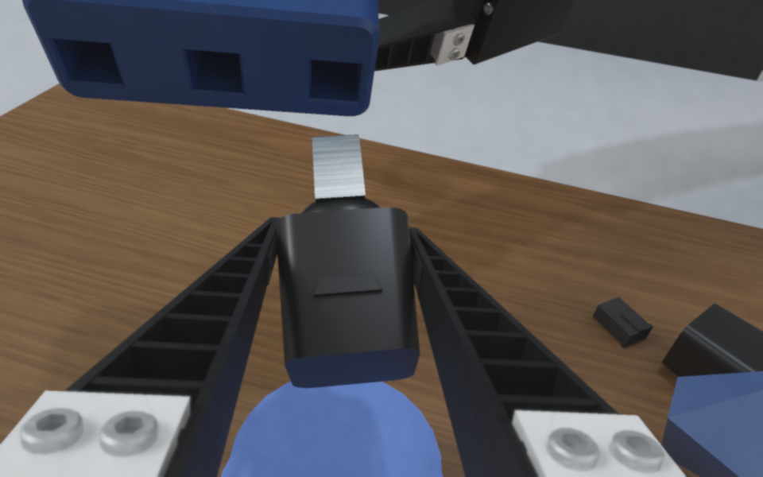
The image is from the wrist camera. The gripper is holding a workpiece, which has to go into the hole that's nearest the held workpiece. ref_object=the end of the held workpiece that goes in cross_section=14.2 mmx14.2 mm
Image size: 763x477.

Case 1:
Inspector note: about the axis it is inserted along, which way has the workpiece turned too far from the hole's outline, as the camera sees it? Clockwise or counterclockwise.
counterclockwise
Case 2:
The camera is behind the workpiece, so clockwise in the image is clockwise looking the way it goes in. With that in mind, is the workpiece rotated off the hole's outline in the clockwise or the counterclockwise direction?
It's rotated off in the counterclockwise direction.
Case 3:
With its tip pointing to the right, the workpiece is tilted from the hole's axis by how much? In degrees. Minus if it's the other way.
-5
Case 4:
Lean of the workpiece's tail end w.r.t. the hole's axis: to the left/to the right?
Right
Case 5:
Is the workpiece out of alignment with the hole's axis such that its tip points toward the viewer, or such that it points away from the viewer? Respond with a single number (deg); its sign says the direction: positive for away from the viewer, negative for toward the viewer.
-3
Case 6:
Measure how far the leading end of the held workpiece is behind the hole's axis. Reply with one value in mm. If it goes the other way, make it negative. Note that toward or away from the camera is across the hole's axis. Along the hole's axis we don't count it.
6.0
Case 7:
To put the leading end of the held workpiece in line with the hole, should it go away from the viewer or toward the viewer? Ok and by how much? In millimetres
Toward, 6.0 mm
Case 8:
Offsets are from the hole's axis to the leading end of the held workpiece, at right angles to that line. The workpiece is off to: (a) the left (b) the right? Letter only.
b
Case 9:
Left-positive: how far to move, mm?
1.0 mm
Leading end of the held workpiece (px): (336, 149)
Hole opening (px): (335, 83)
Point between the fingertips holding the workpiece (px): (343, 234)
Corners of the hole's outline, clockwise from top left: (310, 61), (361, 65), (357, 103), (309, 99)
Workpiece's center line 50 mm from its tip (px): (347, 296)
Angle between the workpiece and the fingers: 41°
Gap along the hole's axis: 23.2 mm
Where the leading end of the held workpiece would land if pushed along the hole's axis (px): (337, 97)
